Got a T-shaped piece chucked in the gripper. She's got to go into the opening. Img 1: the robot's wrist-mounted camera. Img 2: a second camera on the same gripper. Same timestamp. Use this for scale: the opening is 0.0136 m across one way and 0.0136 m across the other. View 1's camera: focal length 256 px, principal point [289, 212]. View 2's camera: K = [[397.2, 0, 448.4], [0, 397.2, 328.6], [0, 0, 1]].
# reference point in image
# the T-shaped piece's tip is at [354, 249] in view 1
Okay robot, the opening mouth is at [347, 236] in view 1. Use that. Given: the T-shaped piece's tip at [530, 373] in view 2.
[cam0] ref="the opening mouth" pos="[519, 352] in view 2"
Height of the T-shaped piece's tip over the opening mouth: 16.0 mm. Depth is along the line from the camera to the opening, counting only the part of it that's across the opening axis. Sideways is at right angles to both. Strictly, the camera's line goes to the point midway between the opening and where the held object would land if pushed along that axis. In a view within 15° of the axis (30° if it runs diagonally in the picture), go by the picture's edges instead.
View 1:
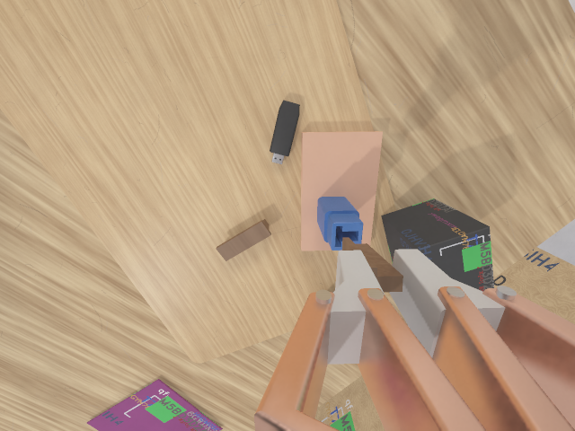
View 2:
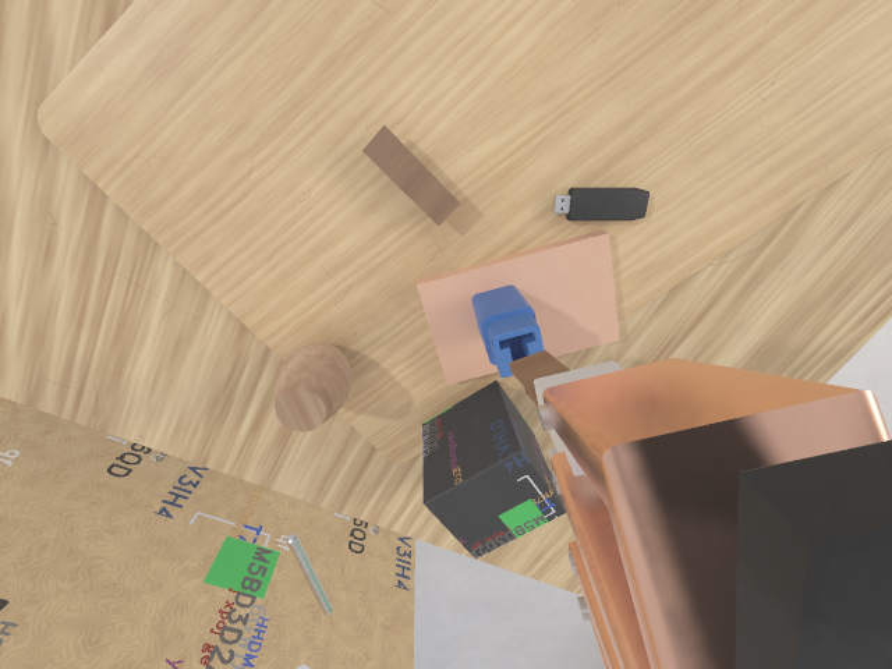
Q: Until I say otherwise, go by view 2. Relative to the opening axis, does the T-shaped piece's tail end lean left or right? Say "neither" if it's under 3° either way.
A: right

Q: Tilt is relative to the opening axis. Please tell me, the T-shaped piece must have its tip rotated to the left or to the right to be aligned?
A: To the right.

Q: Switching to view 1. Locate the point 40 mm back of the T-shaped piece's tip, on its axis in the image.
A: [382, 281]

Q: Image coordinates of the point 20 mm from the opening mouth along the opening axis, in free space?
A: [356, 252]

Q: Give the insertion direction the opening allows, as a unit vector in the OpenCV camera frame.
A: [-0.04, -0.34, 0.94]

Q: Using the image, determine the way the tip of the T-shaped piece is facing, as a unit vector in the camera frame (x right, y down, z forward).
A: [-0.02, -0.16, 0.99]

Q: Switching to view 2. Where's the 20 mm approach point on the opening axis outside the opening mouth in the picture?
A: [533, 378]

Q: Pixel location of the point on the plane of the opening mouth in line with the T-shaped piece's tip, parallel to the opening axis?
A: [519, 352]

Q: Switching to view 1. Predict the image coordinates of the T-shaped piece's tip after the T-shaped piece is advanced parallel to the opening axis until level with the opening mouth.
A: [347, 236]
